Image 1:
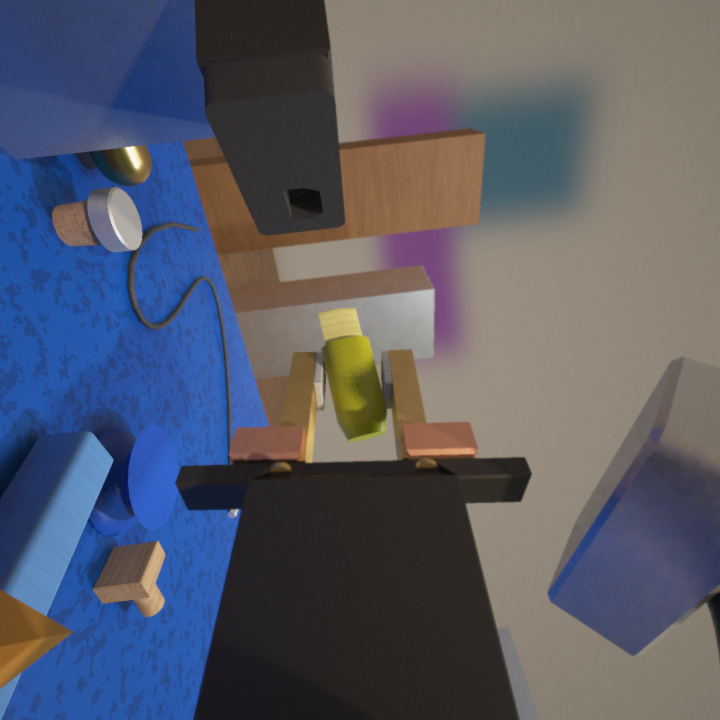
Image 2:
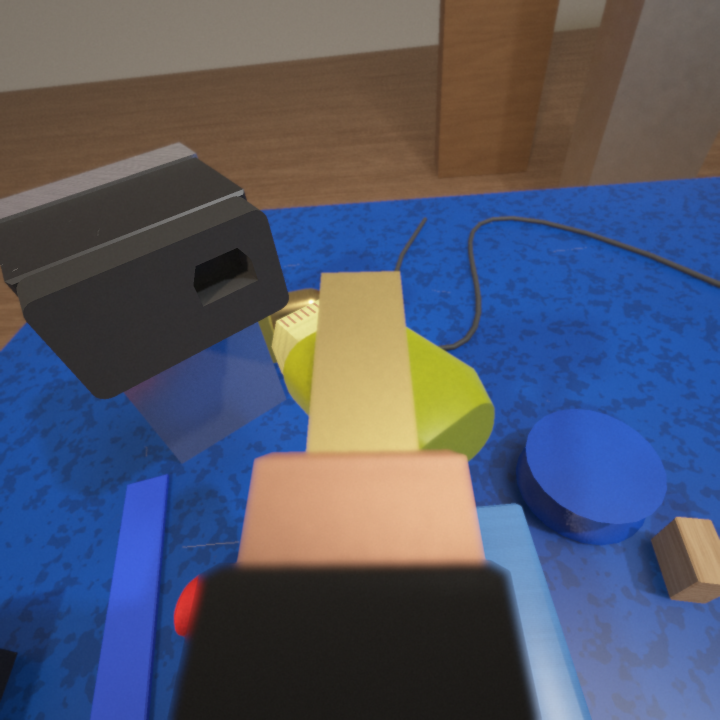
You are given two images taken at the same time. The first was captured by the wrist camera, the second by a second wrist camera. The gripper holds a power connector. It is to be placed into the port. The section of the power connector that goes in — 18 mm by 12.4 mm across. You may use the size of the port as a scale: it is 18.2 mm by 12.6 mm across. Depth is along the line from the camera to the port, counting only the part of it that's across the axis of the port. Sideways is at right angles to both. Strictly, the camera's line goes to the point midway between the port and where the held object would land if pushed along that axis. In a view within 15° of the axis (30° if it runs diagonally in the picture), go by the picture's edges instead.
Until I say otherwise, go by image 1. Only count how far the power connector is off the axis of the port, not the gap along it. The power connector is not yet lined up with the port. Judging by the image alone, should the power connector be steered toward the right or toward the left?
Toward the left

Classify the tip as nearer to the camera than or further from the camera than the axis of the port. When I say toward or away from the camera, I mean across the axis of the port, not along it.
further

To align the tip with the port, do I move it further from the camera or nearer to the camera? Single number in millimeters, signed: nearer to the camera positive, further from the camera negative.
+1.8

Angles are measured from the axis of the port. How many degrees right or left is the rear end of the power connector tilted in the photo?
6° right.
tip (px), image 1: (338, 318)
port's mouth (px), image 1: (304, 204)
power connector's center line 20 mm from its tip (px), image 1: (351, 372)
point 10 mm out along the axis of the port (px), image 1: (307, 228)
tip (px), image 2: (309, 331)
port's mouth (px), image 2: (224, 275)
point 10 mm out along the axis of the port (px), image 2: (239, 290)
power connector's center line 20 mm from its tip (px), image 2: (364, 376)
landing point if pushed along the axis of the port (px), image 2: (222, 250)
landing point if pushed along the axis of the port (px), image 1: (324, 205)

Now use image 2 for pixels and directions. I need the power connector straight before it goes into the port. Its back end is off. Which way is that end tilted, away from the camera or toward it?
Toward the camera.

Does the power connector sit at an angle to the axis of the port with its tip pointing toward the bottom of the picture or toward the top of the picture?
down

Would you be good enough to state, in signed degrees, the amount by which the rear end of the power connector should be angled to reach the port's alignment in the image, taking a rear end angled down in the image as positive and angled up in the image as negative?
+2°
